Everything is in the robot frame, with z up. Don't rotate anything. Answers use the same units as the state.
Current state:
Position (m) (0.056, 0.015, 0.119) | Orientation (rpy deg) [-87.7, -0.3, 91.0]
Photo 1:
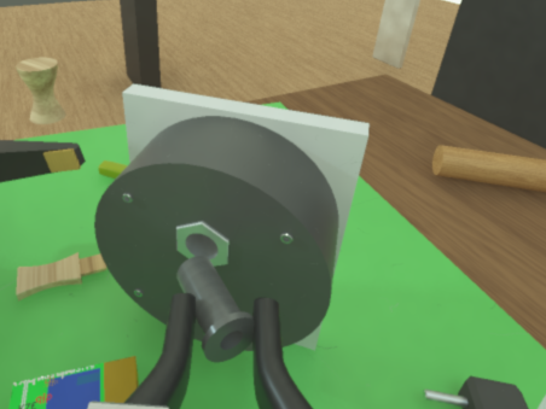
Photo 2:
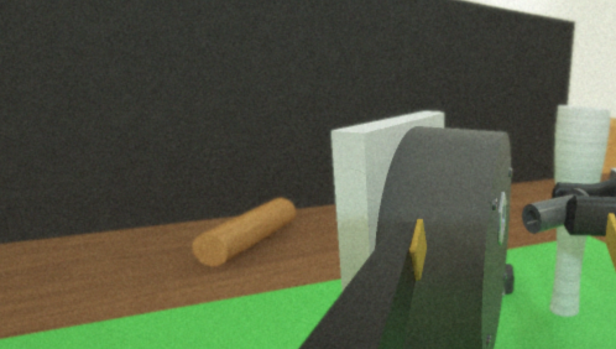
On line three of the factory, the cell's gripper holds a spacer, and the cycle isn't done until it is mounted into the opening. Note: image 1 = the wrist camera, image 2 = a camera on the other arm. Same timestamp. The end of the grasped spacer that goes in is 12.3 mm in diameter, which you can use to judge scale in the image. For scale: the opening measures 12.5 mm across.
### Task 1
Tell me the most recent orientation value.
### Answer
[-87.7, -0.3, 91.0]
